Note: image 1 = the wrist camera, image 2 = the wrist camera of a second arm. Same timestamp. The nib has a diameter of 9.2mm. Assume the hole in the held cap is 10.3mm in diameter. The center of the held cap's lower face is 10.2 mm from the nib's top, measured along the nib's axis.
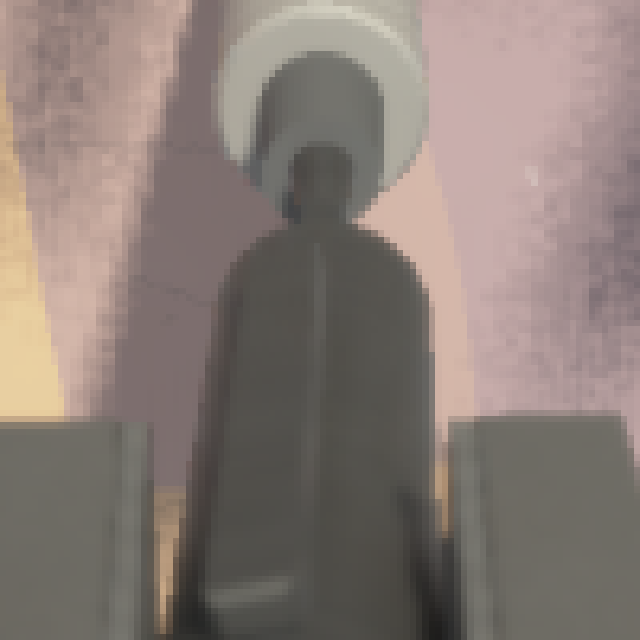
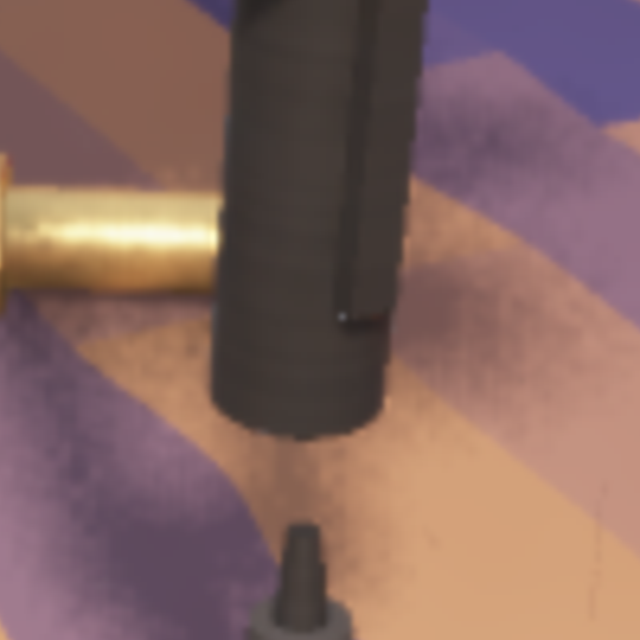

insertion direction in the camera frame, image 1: [-0.01, -0.52, 0.86]
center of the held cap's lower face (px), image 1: (323, 322)
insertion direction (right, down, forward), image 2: [-0.04, 0.88, 0.47]
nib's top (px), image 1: (322, 219)
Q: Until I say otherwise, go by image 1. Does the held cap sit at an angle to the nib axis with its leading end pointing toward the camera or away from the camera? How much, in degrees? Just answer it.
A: 4 deg away
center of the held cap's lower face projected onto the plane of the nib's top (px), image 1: (322, 257)
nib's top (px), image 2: (303, 529)
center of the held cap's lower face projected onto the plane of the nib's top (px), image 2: (292, 514)
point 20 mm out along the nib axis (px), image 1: (324, 351)
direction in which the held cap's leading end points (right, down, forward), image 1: [0.01, -0.46, 0.89]
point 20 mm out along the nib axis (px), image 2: (311, 294)
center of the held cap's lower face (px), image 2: (295, 397)
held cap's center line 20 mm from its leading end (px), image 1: (315, 450)
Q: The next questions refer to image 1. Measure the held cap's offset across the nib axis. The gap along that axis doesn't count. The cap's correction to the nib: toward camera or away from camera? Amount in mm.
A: Toward camera, 3 mm.
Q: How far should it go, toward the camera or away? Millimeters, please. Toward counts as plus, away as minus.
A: +3 mm
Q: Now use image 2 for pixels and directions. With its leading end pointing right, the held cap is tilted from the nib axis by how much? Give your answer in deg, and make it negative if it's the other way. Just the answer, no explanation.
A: -3
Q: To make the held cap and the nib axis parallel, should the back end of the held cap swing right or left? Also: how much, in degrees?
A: 3 deg left
